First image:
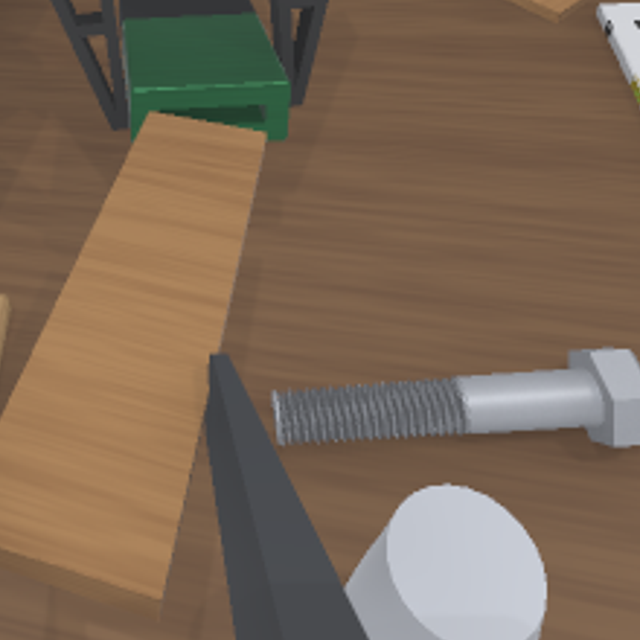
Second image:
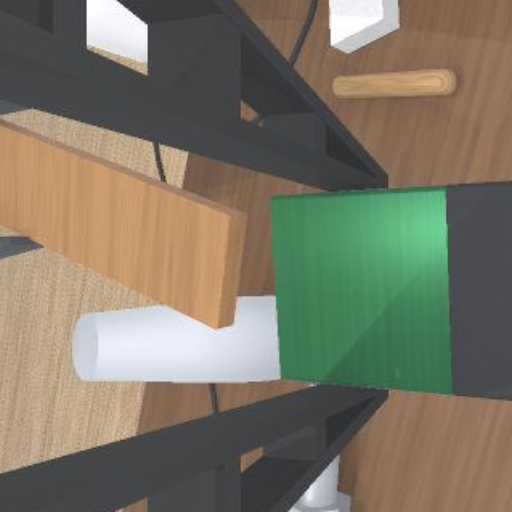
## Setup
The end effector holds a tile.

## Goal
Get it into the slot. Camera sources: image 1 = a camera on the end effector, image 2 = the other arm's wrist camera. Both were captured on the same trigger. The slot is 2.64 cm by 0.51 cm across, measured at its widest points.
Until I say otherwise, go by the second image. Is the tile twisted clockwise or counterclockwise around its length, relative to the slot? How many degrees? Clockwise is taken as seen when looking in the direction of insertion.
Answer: 4.1° clockwise
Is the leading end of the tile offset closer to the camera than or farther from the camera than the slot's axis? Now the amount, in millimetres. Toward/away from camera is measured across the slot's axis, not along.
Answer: 5.6 mm closer
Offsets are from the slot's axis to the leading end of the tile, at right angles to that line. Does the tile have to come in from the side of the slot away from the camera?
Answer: No
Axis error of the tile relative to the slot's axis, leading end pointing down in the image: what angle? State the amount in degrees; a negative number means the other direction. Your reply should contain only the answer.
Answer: 18.4
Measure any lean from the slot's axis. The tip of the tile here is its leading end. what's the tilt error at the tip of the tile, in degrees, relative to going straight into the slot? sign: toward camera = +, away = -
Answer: -1.6°
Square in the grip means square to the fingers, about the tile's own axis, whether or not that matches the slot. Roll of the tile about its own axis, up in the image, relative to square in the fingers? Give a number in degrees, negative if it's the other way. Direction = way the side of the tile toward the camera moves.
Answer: 0.0
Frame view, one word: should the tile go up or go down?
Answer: down
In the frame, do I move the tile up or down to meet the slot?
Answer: down
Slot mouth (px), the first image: (210, 116)
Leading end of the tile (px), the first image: (206, 130)
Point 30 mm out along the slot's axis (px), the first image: (231, 193)
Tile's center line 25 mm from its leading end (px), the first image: (182, 198)
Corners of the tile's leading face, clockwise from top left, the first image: (149, 110), (267, 132), (264, 149), (148, 128)
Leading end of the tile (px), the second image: (232, 272)
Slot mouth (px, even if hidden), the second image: (302, 285)
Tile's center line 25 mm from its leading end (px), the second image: (152, 238)
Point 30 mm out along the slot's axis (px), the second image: (201, 284)
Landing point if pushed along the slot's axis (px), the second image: (283, 273)
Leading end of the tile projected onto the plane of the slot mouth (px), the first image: (197, 97)
